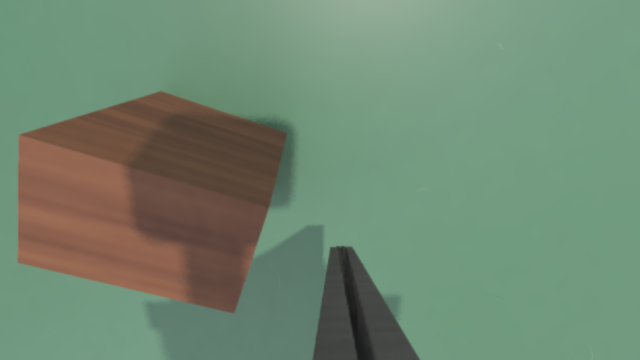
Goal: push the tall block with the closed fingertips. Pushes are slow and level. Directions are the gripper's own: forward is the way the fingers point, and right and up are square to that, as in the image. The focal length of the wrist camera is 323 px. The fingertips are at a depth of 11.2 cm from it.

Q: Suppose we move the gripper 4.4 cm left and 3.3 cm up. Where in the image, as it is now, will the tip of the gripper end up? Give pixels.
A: (197, 174)

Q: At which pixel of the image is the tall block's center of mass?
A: (190, 179)

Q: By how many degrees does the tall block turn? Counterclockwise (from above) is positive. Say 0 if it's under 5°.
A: 20

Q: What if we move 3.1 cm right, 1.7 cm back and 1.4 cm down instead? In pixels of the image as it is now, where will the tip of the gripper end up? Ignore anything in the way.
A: (442, 328)

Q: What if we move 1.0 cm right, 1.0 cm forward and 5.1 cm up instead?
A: (372, 107)

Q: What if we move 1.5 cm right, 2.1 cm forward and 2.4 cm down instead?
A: (369, 275)

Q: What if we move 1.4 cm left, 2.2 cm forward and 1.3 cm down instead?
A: (302, 254)

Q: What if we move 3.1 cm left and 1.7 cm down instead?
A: (254, 301)

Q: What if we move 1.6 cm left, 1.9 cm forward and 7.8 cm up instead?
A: (288, 15)
